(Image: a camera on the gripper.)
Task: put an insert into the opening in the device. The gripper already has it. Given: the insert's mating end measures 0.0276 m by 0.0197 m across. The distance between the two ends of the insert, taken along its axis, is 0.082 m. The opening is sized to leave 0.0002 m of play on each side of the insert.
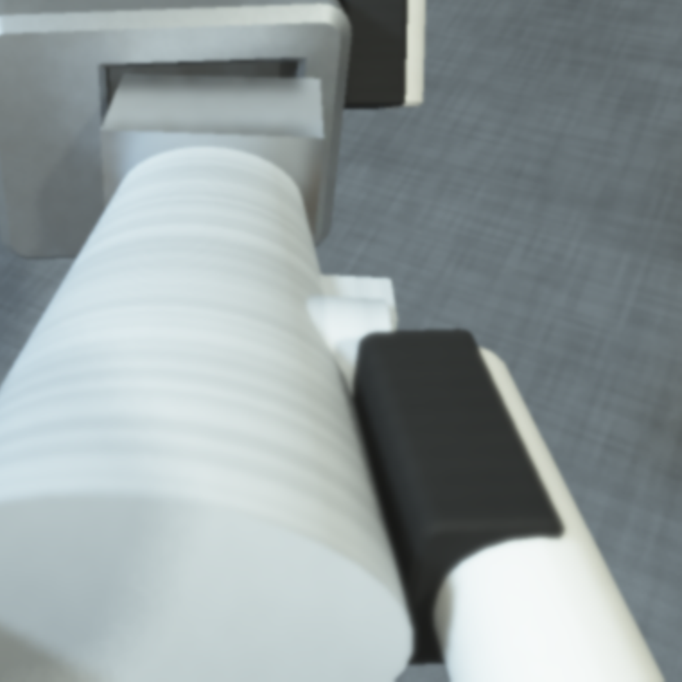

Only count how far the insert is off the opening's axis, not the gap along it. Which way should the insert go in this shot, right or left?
It should go left.
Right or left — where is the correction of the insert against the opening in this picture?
Left
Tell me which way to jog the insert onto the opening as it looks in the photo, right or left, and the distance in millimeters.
Left, 2.5 millimeters
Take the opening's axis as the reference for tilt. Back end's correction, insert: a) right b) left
a
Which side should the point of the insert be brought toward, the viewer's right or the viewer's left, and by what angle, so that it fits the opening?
The viewer's left, 8°
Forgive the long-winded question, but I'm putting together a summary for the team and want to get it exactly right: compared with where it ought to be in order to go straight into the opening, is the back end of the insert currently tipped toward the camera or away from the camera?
Toward
